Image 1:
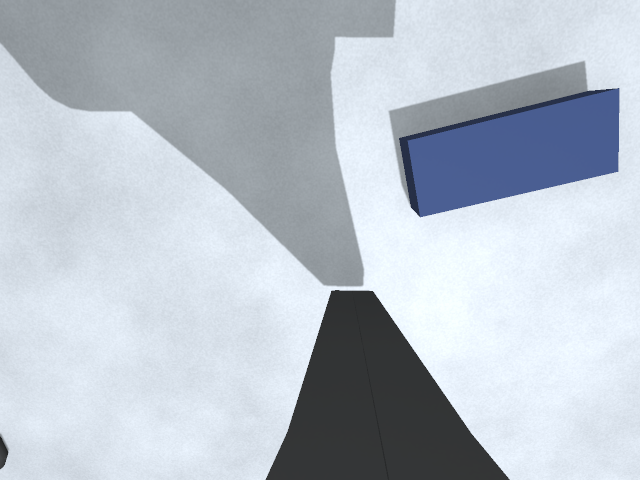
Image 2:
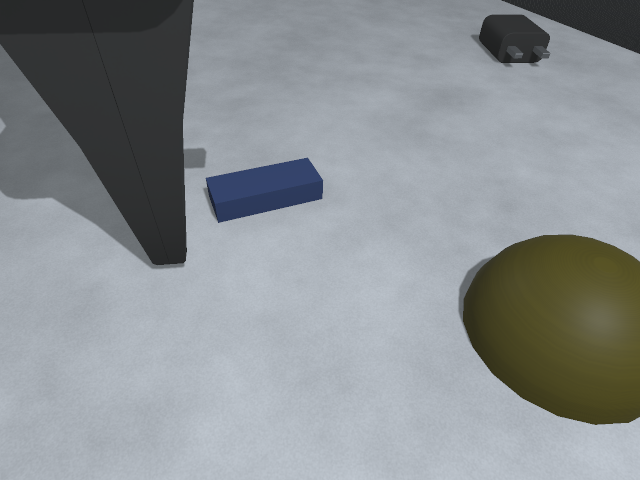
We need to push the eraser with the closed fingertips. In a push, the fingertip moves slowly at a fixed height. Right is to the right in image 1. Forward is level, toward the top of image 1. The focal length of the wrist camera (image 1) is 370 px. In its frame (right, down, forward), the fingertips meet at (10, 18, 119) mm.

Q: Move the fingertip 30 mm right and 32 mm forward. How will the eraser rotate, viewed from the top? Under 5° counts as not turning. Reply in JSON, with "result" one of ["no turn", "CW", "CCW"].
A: {"result": "CW"}
